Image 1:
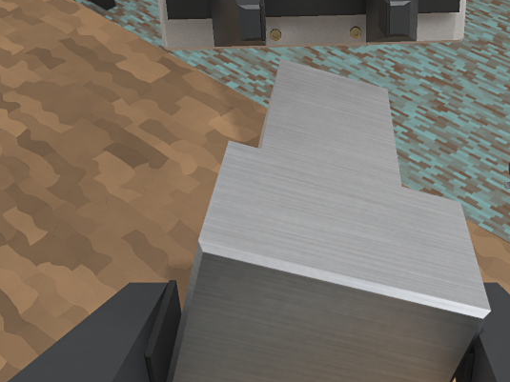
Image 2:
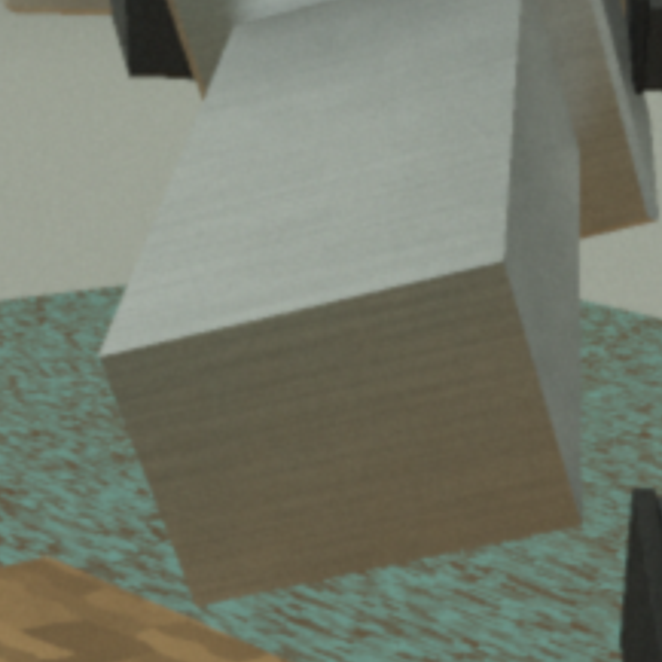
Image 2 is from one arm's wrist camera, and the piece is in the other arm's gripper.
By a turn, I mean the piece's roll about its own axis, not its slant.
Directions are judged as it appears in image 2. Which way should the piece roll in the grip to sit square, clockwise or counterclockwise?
Clockwise
